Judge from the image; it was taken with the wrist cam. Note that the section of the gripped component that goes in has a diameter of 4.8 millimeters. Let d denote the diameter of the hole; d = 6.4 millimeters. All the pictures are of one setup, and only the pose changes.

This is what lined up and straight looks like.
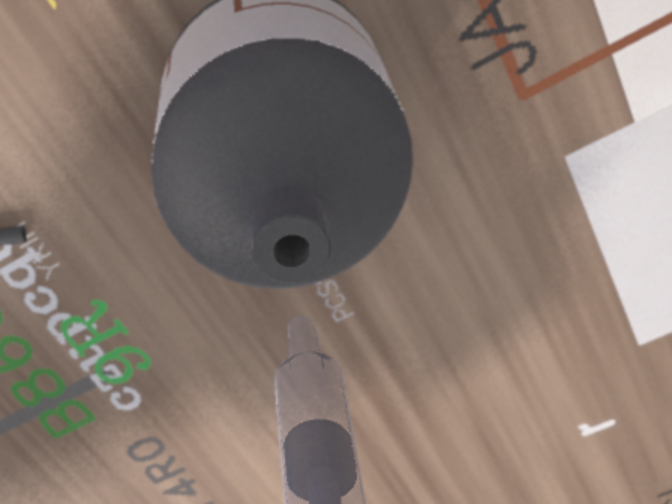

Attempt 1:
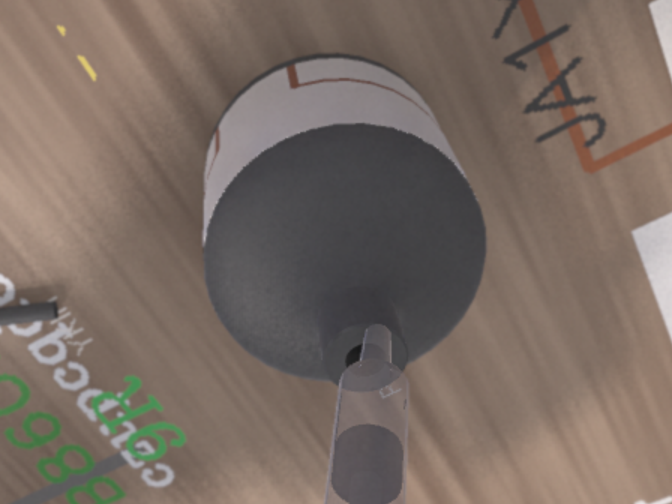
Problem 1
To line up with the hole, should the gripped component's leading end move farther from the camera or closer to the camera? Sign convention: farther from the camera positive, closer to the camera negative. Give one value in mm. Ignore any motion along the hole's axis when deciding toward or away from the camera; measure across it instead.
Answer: 5.2
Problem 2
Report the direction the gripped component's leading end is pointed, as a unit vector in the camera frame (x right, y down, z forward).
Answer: [0.19, -0.58, 0.79]

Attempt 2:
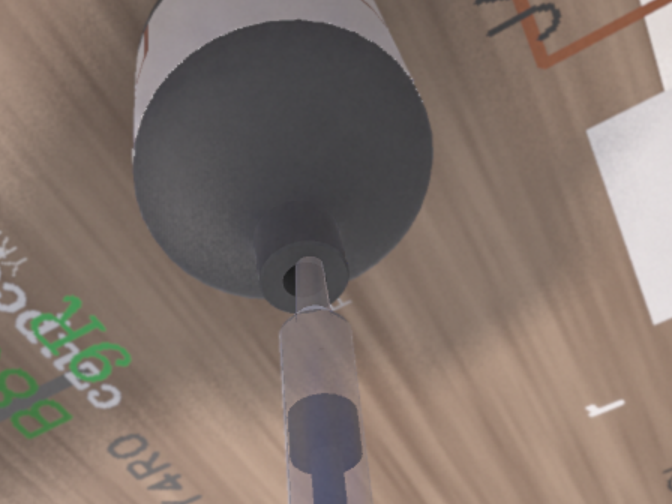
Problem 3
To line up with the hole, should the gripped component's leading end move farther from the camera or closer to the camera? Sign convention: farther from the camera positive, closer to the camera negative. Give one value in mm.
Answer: 4.0
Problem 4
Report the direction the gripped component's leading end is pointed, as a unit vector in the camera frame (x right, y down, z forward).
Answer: [0.01, -0.76, 0.65]

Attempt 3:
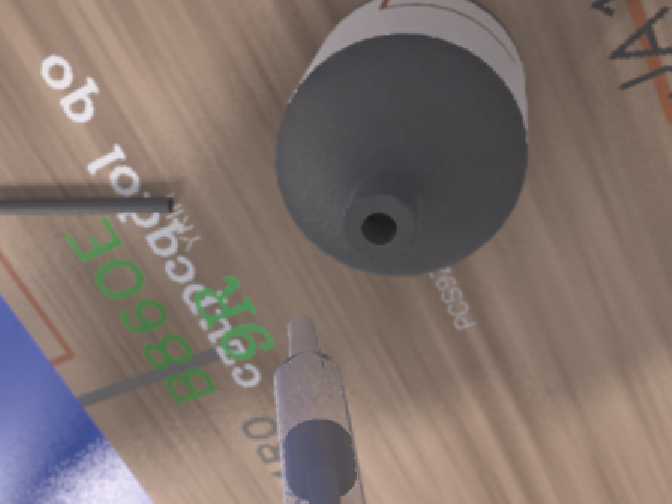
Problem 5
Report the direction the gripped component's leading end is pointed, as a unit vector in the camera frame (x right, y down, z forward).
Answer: [0.00, -0.61, 0.79]

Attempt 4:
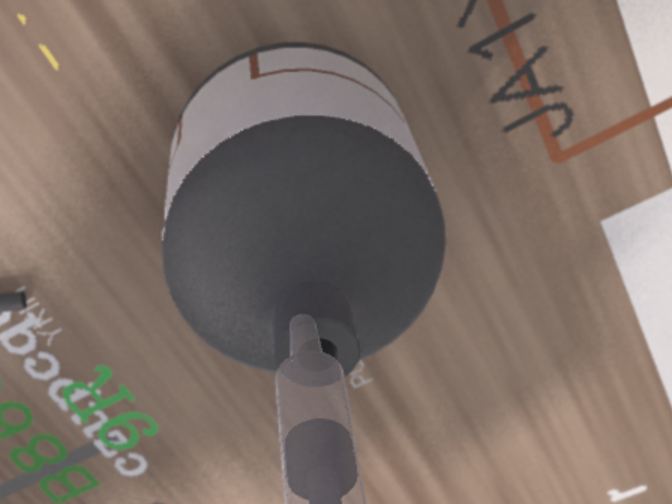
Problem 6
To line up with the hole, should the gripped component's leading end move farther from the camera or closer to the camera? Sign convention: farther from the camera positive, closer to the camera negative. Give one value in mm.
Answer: 6.5
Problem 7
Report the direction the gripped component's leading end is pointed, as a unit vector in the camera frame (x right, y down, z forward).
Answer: [0.01, -0.61, 0.79]

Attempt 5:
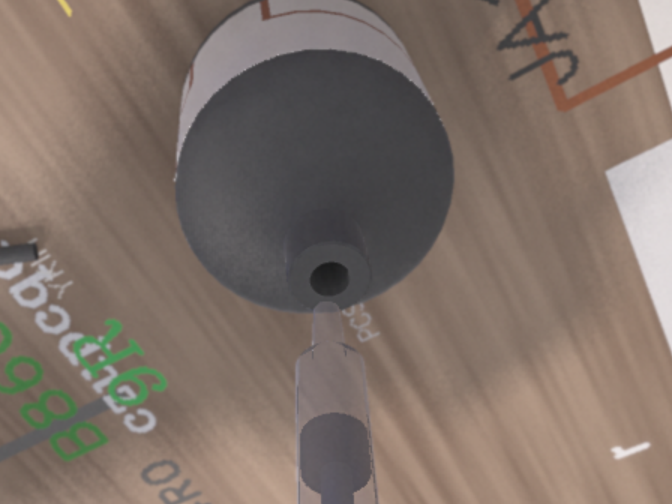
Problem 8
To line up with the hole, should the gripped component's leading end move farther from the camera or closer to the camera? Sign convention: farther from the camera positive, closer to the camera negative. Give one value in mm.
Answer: 1.1
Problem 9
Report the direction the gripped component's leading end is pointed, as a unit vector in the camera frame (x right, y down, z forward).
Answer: [0.06, -0.64, 0.76]

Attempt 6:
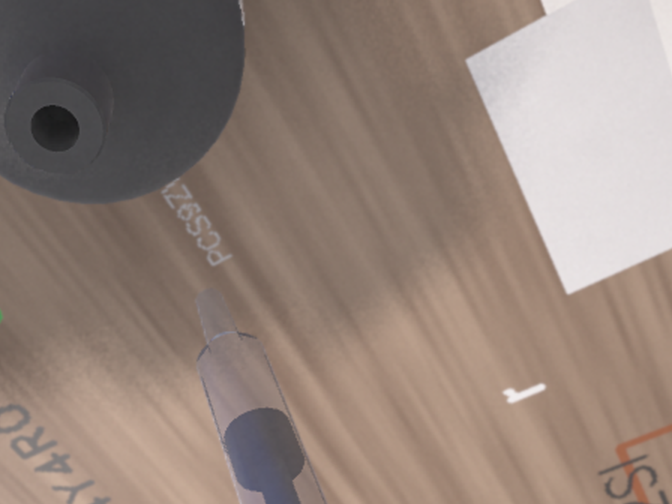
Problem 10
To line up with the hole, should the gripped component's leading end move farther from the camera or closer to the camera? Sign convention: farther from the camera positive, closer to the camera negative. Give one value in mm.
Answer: -20.5
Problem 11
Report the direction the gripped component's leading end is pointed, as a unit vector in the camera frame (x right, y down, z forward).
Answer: [-0.23, -0.68, 0.70]

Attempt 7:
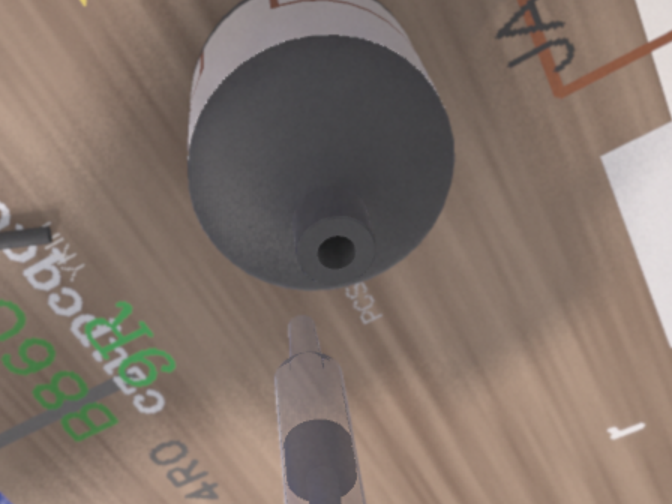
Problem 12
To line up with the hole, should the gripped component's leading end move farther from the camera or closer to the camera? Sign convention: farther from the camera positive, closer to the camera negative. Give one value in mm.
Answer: 0.0
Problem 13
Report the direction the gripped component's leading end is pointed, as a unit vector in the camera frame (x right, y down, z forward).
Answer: [0.00, -0.61, 0.79]
